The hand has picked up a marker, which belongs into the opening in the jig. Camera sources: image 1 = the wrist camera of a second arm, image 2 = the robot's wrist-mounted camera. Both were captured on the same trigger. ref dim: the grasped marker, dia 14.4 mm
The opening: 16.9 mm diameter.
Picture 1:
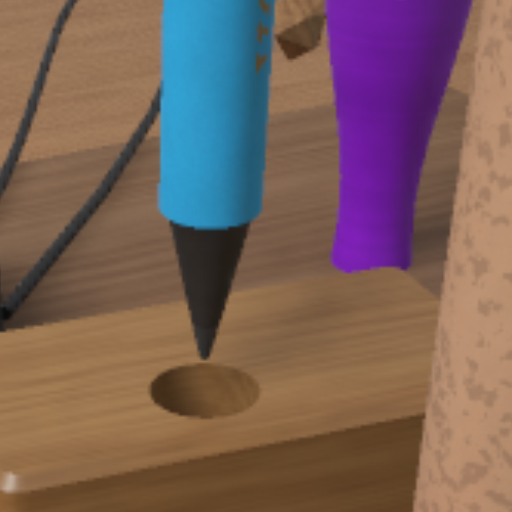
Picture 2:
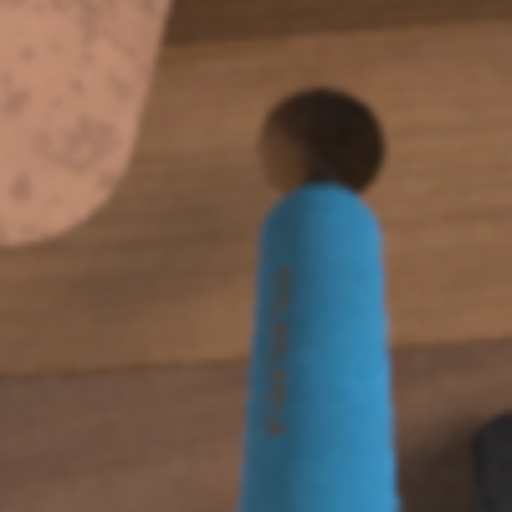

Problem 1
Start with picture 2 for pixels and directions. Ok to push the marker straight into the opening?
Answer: Yes. It's lined up and straight, so guide it straight in.
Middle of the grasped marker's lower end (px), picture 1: (204, 357)
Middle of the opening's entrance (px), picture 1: (204, 390)
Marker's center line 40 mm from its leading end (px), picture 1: (215, 90)
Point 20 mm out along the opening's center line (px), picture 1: (208, 267)
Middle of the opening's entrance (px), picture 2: (321, 148)
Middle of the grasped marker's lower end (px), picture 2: (321, 167)
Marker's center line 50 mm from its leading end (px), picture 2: (319, 342)
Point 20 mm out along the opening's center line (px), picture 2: (320, 211)
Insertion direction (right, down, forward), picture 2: [0.00, -0.39, 0.92]
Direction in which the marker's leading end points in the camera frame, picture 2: [0.00, -0.37, 0.93]
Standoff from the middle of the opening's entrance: 5.3 mm
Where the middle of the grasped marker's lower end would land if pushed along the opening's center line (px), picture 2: (321, 151)
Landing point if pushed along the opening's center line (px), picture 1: (203, 388)
